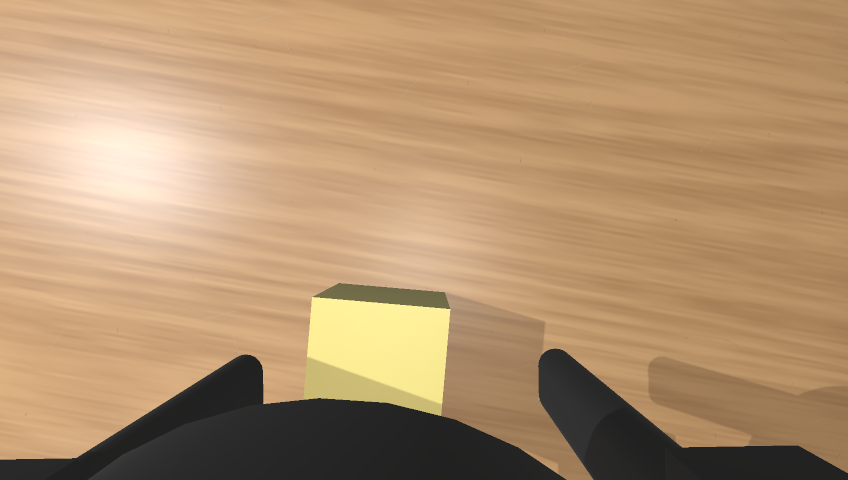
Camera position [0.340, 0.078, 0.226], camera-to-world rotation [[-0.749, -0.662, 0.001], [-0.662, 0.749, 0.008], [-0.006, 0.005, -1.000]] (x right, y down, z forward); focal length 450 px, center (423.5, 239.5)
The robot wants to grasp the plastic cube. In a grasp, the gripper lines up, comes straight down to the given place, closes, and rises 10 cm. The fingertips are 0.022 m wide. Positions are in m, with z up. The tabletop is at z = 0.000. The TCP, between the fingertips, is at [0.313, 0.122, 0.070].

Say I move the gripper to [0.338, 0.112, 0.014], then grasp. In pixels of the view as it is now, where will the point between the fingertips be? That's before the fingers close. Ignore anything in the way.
[382, 294]

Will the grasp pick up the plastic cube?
Yes.
